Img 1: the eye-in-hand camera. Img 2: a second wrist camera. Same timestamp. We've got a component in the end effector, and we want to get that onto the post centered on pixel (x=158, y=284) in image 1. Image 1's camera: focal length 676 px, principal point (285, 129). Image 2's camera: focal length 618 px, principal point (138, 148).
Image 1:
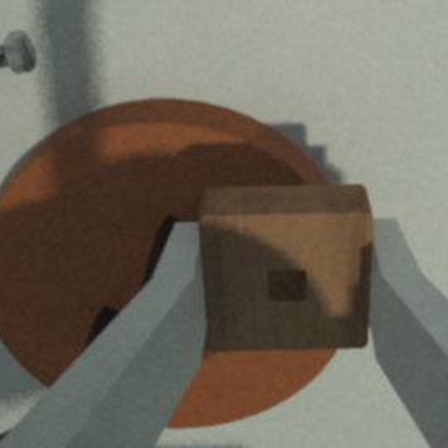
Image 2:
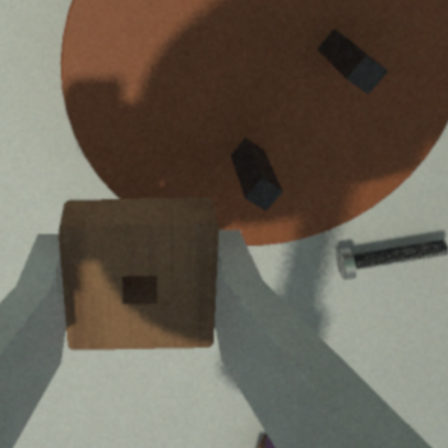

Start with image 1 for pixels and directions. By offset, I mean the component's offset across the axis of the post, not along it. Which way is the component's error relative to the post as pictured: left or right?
Right

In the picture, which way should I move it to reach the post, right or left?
left

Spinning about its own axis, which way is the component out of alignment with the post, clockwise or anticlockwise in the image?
It's out anticlockwise.

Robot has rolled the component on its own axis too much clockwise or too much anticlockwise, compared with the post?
anticlockwise

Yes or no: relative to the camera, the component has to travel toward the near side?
No

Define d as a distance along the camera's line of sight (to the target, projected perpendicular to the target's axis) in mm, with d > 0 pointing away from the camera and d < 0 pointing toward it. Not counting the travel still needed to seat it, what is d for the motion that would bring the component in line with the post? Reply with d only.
20

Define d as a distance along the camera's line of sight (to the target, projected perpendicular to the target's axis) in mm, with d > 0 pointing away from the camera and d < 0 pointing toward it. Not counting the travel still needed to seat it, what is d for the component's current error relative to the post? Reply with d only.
-20
